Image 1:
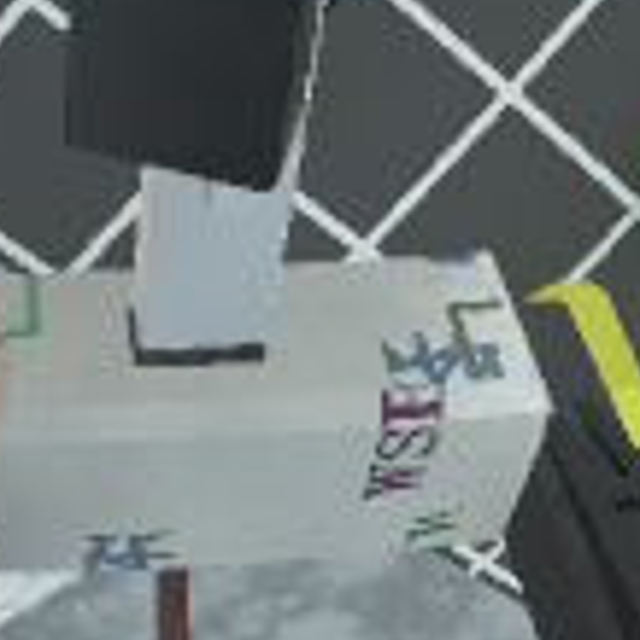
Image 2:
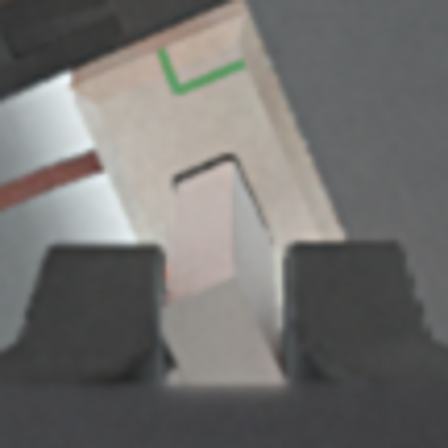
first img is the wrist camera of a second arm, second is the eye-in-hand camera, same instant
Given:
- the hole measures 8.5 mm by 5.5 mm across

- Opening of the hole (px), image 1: (196, 334)
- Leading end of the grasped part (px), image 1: (199, 320)
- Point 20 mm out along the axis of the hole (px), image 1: (225, 79)
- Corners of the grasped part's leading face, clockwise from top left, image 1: (131, 295), (254, 287), (268, 345), (140, 354)
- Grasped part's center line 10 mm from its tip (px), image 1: (213, 206)
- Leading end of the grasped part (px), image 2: (225, 217)
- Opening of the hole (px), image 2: (222, 212)
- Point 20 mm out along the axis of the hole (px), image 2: (236, 298)
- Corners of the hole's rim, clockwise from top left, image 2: (168, 177), (233, 149), (276, 246), (211, 274)
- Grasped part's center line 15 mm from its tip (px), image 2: (225, 283)
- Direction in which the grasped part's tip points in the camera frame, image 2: [-0.03, -0.15, 0.99]
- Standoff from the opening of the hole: 0.0012 m
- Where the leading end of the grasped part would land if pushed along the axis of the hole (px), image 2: (224, 212)
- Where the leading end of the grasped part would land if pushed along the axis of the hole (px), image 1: (197, 332)
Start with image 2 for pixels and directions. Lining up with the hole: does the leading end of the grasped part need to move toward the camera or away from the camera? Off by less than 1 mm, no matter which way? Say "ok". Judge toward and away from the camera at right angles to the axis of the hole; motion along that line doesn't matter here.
ok
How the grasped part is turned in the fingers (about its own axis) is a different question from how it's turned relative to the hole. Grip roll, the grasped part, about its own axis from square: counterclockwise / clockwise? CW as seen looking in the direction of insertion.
Counterclockwise
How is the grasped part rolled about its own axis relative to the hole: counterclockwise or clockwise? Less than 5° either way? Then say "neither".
neither
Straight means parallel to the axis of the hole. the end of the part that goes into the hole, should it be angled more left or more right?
left
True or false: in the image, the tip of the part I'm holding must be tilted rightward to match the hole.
False
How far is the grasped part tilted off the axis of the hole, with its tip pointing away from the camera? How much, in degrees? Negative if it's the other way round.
0
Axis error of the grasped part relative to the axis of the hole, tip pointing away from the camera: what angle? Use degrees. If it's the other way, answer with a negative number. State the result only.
0
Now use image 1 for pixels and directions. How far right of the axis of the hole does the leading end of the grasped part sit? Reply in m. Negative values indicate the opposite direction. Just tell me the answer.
+0.0001
